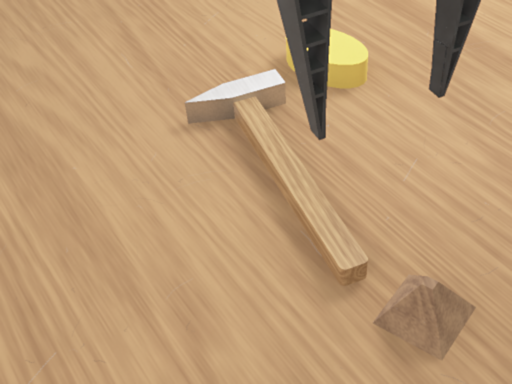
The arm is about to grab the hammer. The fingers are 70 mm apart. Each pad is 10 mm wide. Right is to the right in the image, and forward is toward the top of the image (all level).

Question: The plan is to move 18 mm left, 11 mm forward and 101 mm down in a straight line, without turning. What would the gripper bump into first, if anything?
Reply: Nothing
